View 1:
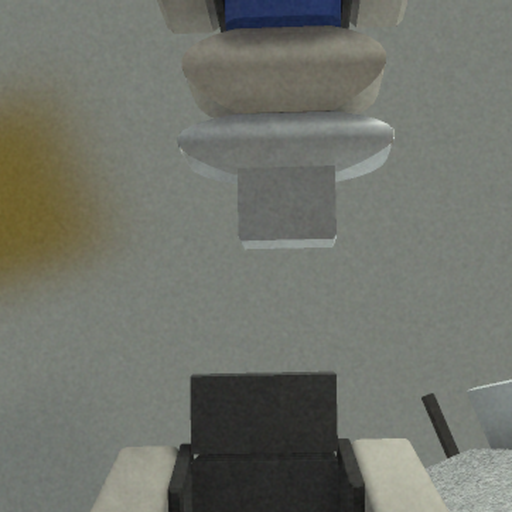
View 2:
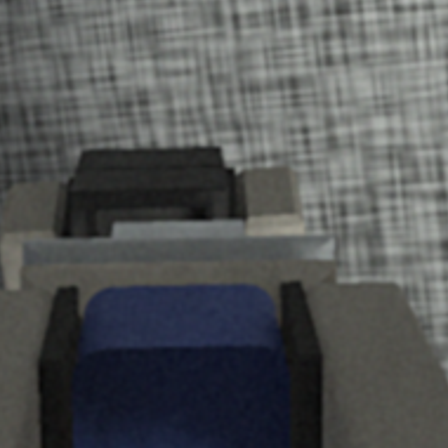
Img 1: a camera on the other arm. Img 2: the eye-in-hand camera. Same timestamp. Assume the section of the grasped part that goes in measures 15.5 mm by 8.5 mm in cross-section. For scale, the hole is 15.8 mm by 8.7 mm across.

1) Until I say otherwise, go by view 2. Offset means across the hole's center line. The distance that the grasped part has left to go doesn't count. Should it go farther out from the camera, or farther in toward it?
Farther out from the camera, 4.7 mm.

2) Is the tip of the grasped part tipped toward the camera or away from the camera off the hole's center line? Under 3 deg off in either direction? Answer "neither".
neither

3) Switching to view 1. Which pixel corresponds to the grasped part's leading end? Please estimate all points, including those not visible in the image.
[288, 244]

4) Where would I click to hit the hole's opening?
[265, 373]

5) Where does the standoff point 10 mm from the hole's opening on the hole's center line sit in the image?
[263, 309]

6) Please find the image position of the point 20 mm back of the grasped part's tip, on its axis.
[285, 123]

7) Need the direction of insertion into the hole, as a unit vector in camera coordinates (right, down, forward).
[0.02, 1.00, -0.06]

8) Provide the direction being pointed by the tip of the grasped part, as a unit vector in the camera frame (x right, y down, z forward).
[0.02, 1.00, -0.06]

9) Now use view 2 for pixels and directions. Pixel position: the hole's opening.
[150, 240]

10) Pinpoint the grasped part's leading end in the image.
[179, 253]

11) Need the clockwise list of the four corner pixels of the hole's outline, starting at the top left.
[91, 211], [207, 208], [208, 269], [93, 272]

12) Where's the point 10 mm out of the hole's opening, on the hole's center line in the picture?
[149, 262]

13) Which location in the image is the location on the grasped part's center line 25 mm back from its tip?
[180, 324]

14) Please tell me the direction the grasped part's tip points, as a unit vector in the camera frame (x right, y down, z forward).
[-0.04, -0.20, 0.98]

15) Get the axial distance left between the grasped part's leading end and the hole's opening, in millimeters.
21.1

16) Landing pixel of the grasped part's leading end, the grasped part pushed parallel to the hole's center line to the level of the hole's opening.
[178, 207]

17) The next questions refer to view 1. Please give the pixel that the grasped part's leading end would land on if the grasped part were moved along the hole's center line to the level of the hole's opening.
[290, 373]

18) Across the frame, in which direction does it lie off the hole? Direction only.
right

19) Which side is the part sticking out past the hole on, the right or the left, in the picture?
right
